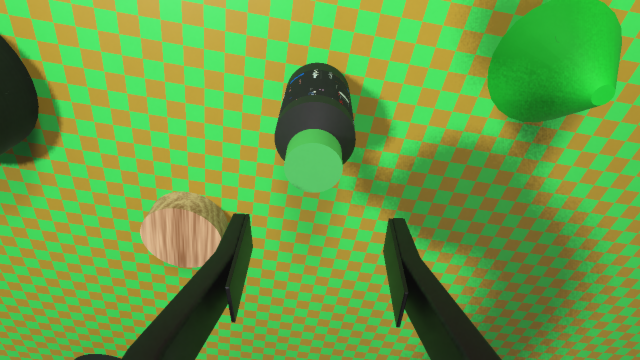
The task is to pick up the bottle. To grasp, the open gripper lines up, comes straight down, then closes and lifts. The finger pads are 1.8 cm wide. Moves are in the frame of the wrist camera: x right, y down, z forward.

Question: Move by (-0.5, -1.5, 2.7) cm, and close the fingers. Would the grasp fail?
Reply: Yes.

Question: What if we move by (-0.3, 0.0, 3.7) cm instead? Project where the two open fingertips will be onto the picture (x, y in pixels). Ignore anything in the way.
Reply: (259, 220) and (366, 224)

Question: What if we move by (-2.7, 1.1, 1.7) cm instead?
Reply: (199, 250) and (319, 253)
